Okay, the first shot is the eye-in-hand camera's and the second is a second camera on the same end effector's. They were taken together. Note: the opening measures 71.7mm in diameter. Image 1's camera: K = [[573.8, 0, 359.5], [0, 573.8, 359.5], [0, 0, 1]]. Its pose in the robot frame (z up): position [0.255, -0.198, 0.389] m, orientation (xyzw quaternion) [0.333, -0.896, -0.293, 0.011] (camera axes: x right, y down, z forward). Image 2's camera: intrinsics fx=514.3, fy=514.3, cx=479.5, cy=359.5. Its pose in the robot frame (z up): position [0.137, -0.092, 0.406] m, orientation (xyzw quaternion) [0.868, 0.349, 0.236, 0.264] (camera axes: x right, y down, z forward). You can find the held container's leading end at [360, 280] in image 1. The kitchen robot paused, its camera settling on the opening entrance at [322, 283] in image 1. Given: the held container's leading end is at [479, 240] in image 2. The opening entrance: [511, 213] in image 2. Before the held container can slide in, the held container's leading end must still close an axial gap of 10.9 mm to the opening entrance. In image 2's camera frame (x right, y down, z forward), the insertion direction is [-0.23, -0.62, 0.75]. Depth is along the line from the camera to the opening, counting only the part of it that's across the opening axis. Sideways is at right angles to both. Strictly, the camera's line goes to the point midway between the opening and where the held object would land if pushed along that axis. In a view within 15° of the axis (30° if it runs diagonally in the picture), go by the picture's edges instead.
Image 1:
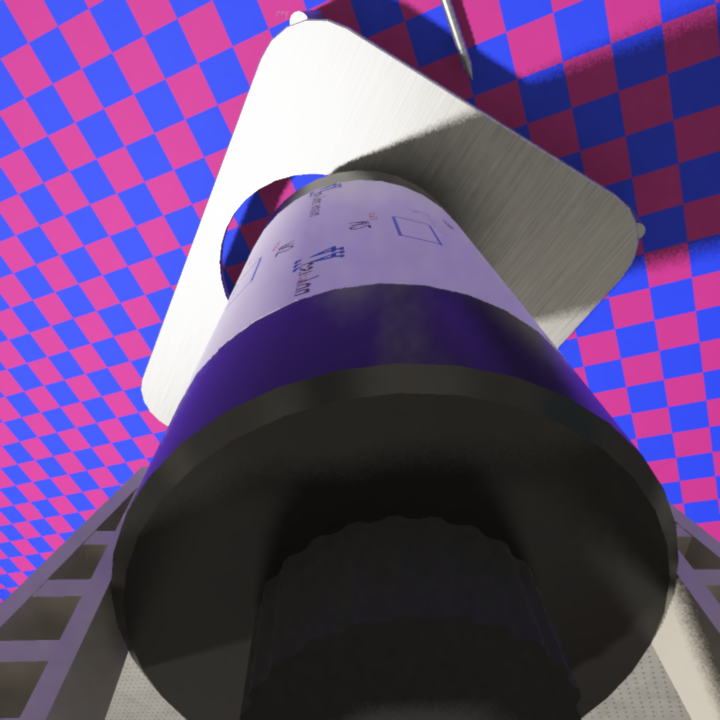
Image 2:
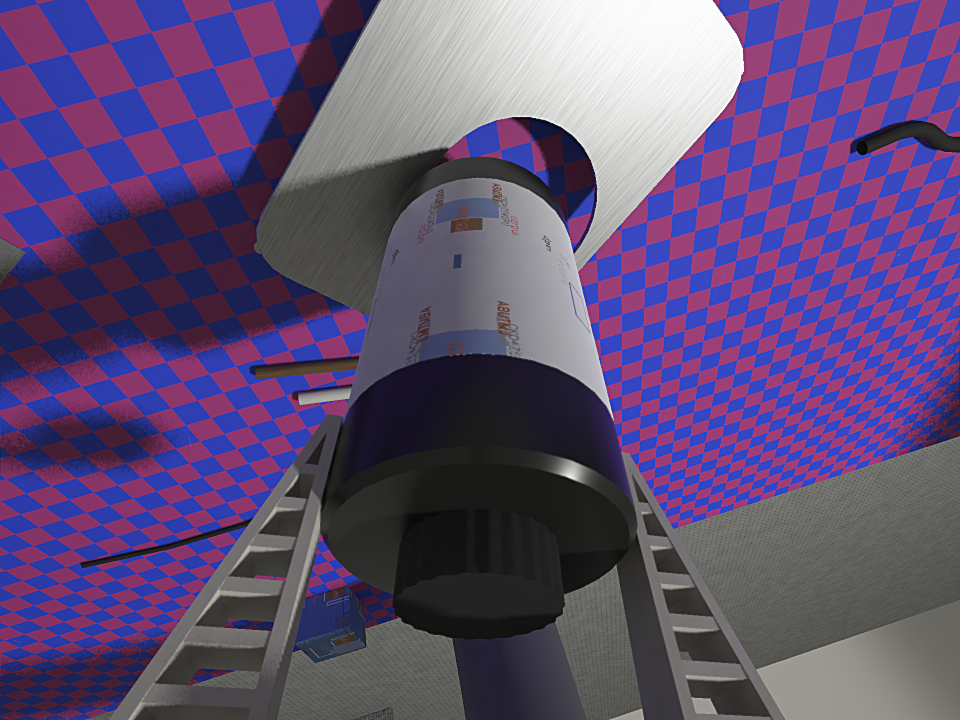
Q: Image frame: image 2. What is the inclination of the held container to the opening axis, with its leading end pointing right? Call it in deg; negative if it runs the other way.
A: 13
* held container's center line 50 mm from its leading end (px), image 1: [368, 351]
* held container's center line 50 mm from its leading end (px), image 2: [479, 324]
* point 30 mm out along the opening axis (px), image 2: [534, 248]
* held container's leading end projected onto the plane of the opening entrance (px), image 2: [473, 227]
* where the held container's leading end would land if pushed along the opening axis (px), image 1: [366, 266]

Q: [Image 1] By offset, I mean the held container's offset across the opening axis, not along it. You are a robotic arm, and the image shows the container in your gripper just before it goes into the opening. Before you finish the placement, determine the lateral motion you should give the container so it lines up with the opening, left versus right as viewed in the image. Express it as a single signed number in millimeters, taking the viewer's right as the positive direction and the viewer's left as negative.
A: -10.4 mm
